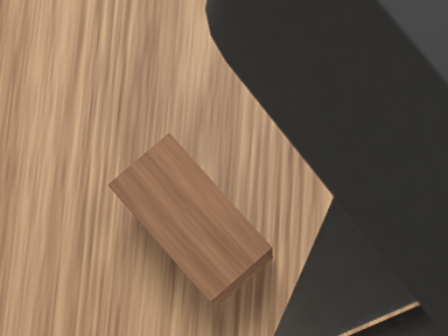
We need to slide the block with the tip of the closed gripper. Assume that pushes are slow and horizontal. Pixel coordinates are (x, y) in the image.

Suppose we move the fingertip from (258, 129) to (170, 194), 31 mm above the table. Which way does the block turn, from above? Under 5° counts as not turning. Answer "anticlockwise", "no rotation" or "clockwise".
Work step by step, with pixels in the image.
In the image, it goes mostly left.
The center of mass is at (197, 224). Projected to the push's height, it's at (192, 219).
The push's line passes above the center of mass.
Pushing left, above the center of mass, turns it counterclockwise.
Answer: anticlockwise
